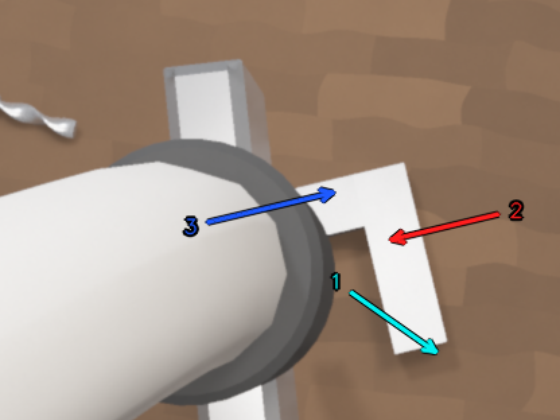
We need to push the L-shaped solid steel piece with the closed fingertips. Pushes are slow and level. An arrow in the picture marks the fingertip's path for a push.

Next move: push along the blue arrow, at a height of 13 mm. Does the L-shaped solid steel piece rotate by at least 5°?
Yes
